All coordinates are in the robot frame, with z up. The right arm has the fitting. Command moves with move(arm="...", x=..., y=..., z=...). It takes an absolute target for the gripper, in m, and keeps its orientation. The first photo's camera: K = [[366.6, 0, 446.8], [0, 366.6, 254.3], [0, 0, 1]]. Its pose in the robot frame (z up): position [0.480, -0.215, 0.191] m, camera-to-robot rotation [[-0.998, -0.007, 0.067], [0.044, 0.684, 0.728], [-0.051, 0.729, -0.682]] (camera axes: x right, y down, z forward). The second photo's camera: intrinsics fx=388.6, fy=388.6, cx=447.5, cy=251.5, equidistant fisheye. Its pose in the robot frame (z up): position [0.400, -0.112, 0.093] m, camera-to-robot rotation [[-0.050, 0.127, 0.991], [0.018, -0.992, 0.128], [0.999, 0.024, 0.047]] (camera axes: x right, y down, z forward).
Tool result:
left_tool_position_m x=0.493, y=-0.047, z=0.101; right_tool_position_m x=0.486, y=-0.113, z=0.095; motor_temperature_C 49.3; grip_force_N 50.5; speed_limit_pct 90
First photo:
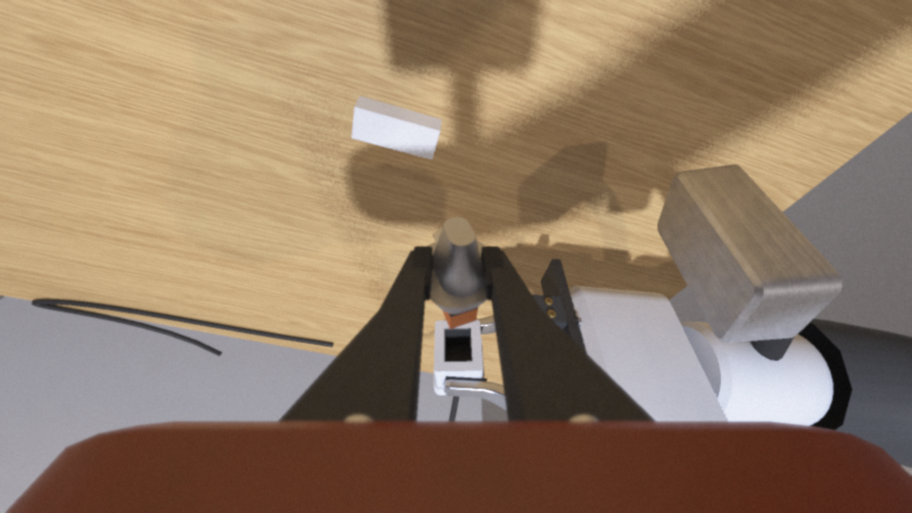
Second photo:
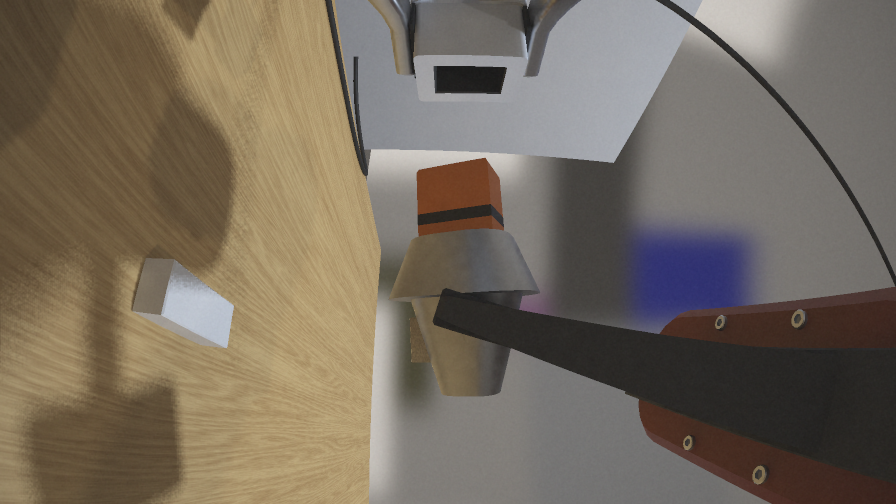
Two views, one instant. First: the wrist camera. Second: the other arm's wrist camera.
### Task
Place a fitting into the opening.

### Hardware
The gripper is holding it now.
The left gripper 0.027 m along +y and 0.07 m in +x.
move(arm="left", x=0.563, y=-0.020, z=0.101)
